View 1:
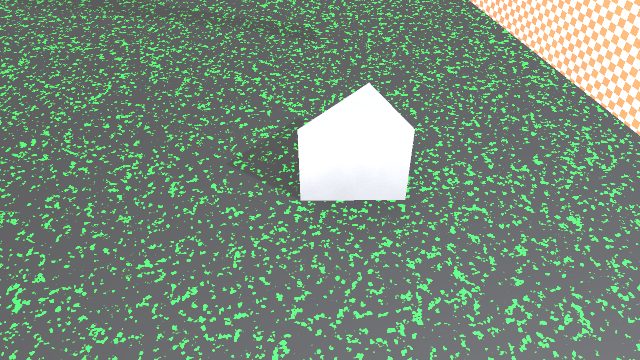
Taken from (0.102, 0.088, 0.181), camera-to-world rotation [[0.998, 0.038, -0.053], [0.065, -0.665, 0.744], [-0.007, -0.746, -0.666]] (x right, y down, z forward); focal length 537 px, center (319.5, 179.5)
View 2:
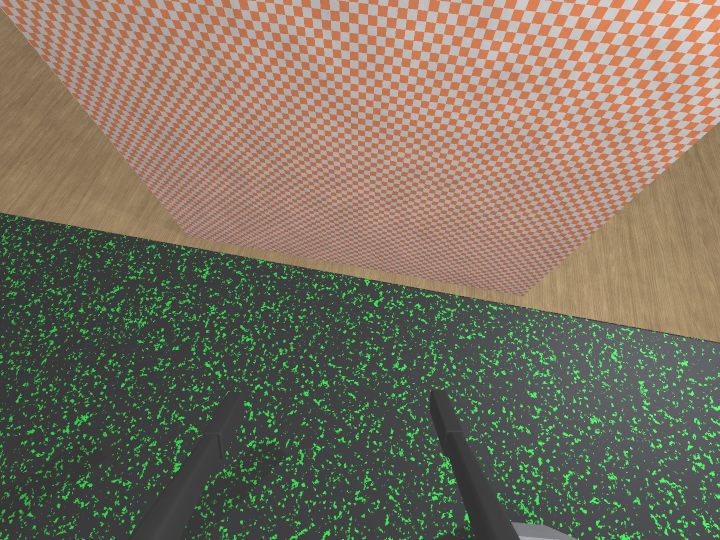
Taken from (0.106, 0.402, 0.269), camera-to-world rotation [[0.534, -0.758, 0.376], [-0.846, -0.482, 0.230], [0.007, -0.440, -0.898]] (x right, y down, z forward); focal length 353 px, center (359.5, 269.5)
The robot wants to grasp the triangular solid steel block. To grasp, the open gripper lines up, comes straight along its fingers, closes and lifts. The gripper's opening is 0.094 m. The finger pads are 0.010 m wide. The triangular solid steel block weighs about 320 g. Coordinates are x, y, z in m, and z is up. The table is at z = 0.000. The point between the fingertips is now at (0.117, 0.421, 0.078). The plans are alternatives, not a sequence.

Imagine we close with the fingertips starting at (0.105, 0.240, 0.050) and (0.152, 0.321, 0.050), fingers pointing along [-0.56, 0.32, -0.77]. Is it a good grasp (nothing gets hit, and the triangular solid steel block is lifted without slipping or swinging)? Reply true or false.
false

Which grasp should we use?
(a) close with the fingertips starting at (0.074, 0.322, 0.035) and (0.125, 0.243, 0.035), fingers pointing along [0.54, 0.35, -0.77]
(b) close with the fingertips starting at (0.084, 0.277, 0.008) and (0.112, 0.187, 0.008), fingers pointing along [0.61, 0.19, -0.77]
(a)

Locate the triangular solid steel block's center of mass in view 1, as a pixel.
(358, 149)

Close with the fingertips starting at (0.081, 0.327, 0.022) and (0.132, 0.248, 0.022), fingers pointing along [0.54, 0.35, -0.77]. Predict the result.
It's held firmly, and lifts cleanly.

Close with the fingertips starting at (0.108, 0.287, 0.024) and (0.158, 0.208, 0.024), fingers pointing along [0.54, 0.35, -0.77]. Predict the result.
A finger hits the triangular solid steel block on the way in.

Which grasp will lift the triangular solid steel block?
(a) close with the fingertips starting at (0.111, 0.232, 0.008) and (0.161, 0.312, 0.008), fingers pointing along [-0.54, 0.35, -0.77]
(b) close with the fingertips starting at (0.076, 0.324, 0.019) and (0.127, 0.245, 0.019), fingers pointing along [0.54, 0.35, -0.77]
(b)
